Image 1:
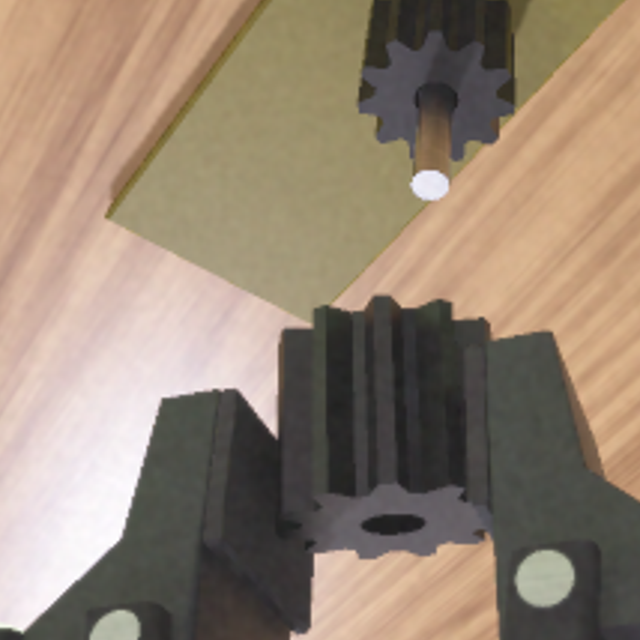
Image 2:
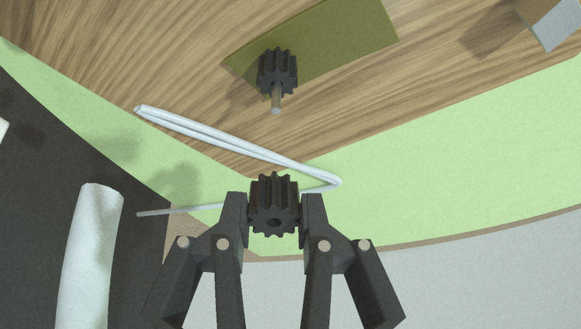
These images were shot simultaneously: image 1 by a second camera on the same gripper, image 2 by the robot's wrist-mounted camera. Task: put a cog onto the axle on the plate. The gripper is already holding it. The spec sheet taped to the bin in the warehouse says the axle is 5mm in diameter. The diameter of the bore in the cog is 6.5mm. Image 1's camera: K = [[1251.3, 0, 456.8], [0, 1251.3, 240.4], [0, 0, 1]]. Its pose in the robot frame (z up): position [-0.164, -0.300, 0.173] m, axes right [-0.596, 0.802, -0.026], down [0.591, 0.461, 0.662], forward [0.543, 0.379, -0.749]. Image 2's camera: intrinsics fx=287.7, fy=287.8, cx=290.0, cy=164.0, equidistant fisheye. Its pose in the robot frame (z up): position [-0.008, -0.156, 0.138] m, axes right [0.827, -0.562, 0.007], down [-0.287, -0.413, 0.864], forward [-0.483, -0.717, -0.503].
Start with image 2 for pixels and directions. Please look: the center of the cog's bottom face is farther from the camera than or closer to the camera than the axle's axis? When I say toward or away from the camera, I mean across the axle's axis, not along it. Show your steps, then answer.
Image 2: leading end at [274, 189], axle at [275, 111]
Image 1: leading end at [386, 346], axle at [430, 185]
Let g be the gap along the axis, d the offset away from image 2's camera, and s the offset to the right in image 2
s ≈ 0.2 mm
In image 2 it looks 35.6 mm out along the axis: 0.76 g + 0.65 d = 35.6
In image 1 it looks 17.2 mm out along the axis: 0.63 g - 0.73 d + 0.26 s = 17.2
Solving: g = 38.5 mm, d = 9.7 mm
Answer: Farther
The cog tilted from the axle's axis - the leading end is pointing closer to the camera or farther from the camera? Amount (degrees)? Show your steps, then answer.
Leading end at [274, 189]
10 mm back along its center line: [273, 205]
If it were straight, that would be at [273, 209]
The difference has a component of 2.6 px closer to the camera
At about 0.83 px/mm, that's 2.6 / 0.83 = 3.1 mm
Its back end leans asin(3.1 / 10) = 18° that way, so its leading end points farther from the camera
Answer: Farther, 18 degrees
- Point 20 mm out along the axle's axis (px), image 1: [423, 289]
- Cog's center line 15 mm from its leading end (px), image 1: [391, 483]
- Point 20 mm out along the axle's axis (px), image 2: [275, 143]
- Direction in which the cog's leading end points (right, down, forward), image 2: [-0.03, -0.66, 0.75]
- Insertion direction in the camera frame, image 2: [-0.01, -0.86, 0.50]
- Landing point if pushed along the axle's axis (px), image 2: [275, 123]
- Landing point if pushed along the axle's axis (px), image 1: [407, 128]
